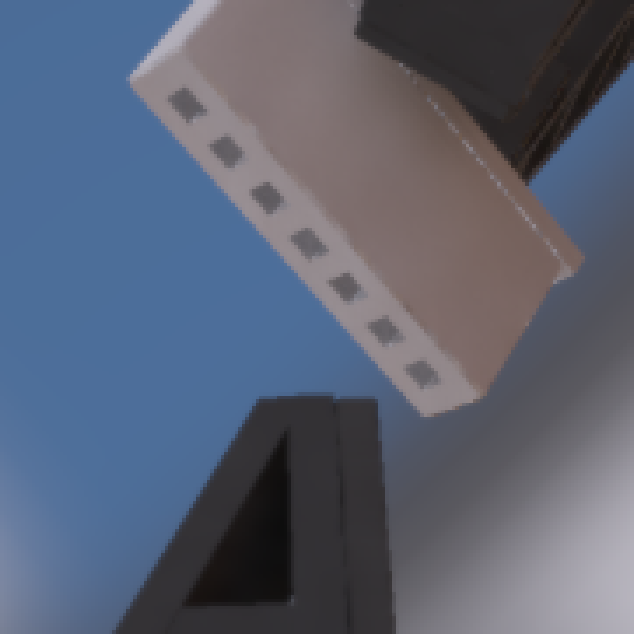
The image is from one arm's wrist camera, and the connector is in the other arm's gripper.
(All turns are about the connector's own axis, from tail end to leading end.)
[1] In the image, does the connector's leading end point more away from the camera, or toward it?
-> toward
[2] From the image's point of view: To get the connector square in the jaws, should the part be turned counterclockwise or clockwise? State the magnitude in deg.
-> 29° counterclockwise
